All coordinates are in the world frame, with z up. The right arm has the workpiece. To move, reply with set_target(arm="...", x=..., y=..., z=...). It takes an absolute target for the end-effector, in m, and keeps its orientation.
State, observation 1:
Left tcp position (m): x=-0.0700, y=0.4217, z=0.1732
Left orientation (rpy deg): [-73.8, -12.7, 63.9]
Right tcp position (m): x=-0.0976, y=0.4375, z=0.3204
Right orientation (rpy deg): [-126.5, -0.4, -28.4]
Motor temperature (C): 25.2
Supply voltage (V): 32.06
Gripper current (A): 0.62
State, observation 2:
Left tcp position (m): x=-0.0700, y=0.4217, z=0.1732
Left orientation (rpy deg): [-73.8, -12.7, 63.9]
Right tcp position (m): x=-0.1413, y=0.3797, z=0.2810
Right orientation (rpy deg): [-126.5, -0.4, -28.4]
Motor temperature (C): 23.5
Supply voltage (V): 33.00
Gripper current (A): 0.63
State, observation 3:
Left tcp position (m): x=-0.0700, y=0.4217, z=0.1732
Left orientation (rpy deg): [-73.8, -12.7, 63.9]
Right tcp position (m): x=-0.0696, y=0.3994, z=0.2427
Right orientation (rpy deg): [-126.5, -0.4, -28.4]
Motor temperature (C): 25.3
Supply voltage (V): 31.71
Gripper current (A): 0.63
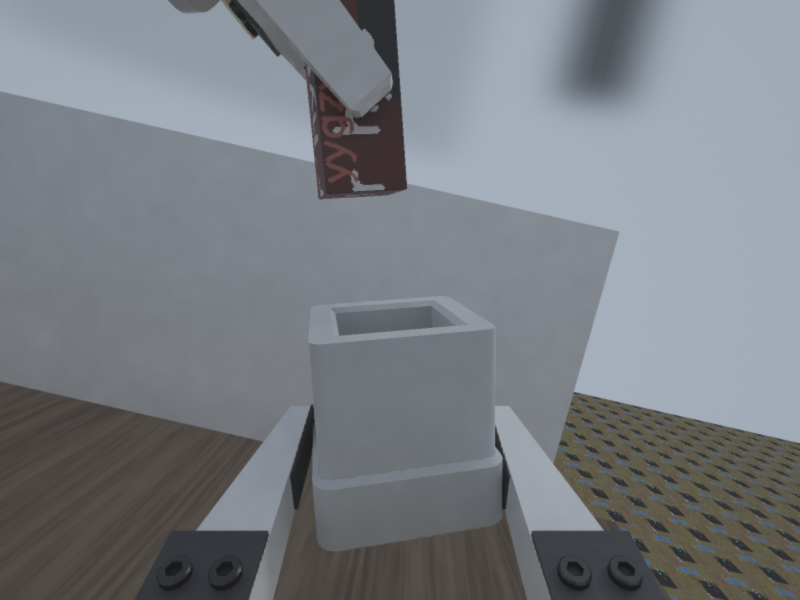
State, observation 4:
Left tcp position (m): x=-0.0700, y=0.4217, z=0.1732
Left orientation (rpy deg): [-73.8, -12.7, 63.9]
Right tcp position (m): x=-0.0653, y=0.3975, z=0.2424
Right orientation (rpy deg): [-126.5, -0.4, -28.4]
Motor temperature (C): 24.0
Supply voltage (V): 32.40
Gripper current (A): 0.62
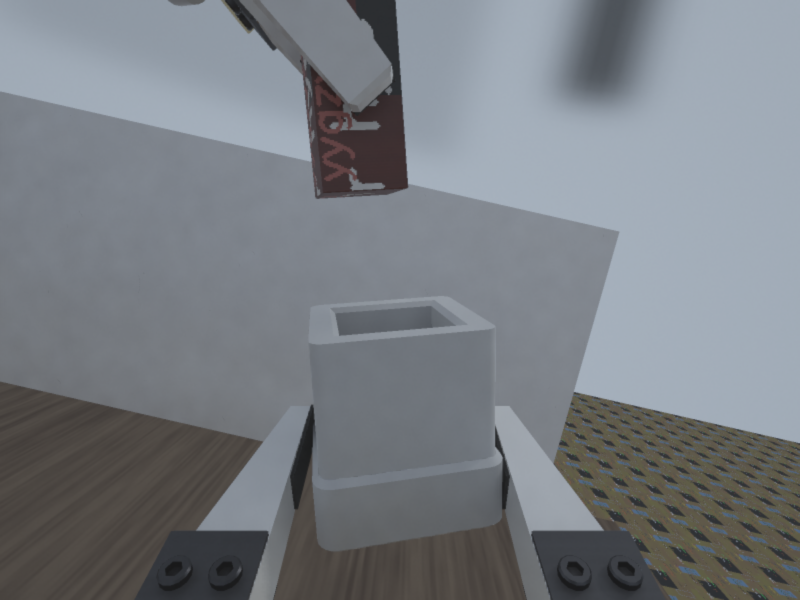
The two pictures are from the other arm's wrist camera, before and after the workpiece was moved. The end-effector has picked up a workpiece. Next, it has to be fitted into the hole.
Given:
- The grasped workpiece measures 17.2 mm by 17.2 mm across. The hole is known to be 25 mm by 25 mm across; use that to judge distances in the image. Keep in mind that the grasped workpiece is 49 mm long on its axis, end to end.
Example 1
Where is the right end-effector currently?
x=-0.0653, y=0.3975, z=0.2424
